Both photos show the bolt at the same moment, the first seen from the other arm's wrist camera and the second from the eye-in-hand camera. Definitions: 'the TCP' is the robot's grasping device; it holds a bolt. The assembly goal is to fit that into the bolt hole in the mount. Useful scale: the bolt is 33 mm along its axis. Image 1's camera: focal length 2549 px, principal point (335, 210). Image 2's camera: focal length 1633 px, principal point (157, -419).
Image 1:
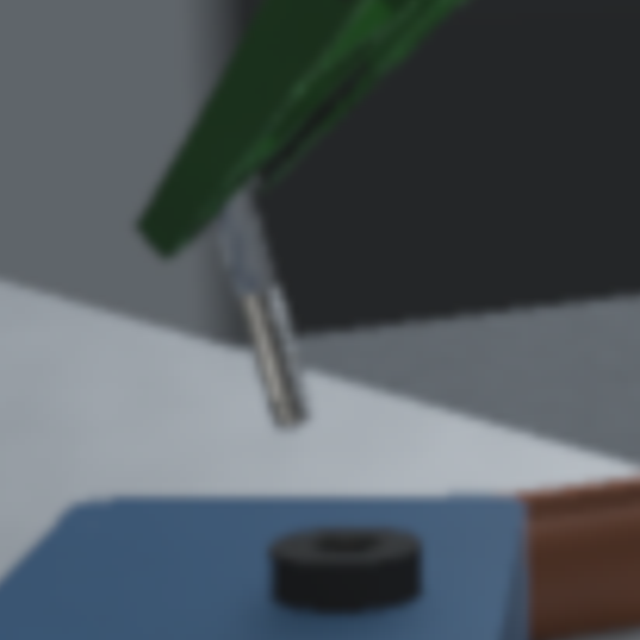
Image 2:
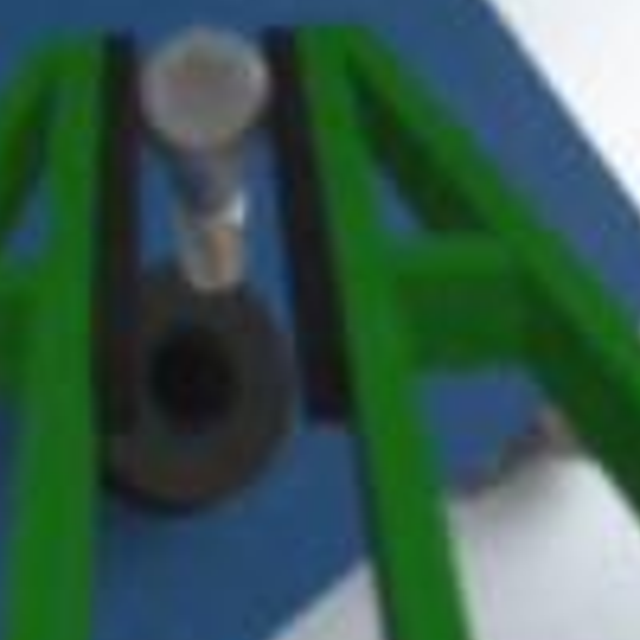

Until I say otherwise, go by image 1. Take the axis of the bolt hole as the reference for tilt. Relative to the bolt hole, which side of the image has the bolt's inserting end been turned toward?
Right
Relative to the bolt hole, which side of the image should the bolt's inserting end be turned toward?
Left
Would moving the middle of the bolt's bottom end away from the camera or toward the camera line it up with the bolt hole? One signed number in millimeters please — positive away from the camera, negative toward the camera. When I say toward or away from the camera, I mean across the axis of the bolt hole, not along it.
-1.0
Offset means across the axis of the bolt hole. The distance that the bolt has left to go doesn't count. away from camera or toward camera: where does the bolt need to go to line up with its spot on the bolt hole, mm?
toward camera, 1.0 mm
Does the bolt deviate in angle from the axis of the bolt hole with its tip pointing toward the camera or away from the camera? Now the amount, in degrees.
15.5° away
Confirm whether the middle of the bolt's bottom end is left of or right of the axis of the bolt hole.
Left
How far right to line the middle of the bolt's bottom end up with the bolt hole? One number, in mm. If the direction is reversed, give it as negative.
+5.5
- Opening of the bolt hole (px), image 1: (345, 543)
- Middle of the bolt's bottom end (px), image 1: (293, 420)
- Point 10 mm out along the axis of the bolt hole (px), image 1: (342, 457)
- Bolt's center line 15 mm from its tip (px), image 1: (260, 304)
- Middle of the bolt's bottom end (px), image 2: (211, 258)
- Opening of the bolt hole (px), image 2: (188, 377)
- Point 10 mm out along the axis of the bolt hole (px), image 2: (230, 345)
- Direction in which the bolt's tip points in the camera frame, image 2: [0.04, 0.62, 0.78]
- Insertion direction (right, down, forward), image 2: [-0.30, 0.60, 0.74]
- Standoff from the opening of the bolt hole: 14.4 mm
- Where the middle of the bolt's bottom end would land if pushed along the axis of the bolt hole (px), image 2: (154, 310)
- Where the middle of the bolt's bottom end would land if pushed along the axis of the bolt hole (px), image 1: (298, 543)
